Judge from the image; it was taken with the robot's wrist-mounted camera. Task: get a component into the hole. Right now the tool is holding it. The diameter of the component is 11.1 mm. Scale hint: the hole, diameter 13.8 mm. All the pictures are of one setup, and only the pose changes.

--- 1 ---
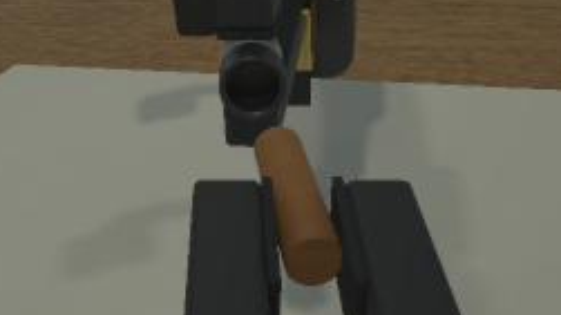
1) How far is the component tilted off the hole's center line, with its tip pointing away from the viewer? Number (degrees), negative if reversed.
-1
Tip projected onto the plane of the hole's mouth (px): (271, 98)

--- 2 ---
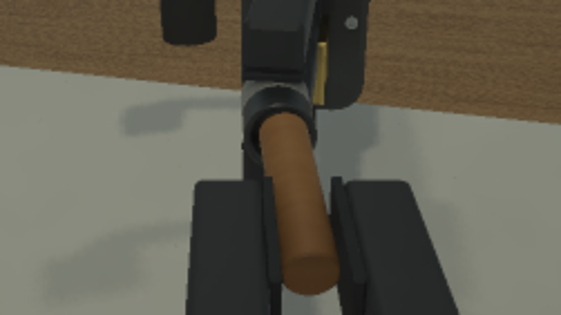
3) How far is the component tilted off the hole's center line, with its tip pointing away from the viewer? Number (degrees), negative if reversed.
-9
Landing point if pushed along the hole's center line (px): (281, 118)

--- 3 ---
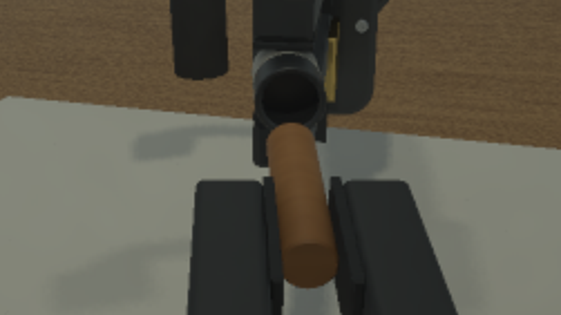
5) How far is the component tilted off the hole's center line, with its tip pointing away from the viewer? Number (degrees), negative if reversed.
-6
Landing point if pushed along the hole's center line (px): (287, 123)

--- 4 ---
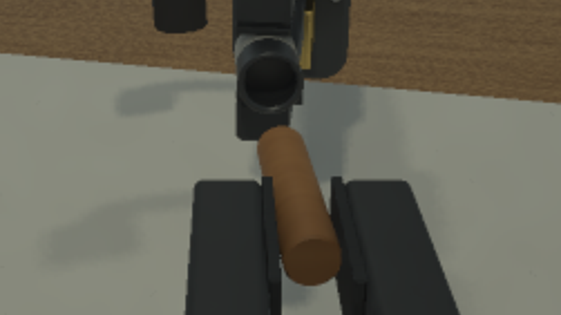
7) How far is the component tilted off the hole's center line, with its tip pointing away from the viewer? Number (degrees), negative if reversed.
-1
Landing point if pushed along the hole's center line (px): (270, 91)

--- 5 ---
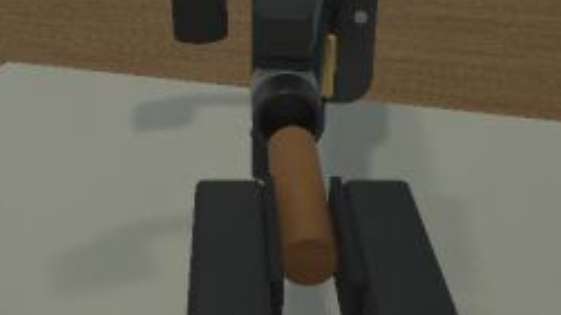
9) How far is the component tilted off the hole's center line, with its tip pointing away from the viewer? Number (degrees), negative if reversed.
0
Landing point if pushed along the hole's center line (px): (288, 124)

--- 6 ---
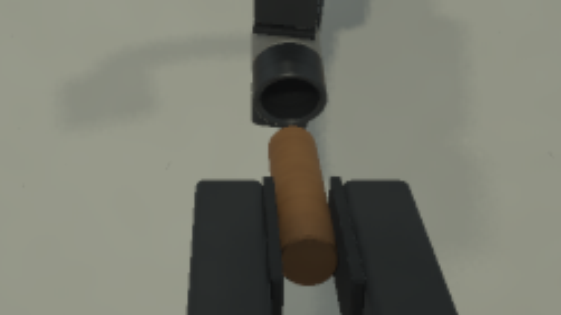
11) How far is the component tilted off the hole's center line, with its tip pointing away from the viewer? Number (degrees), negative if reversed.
+20
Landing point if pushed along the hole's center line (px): (289, 111)

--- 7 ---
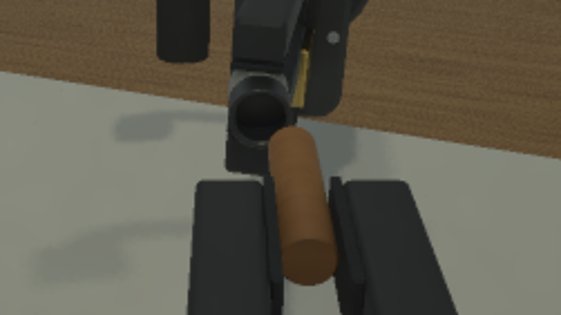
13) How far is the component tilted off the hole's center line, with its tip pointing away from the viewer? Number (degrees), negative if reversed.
-2
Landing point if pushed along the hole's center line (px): (282, 89)
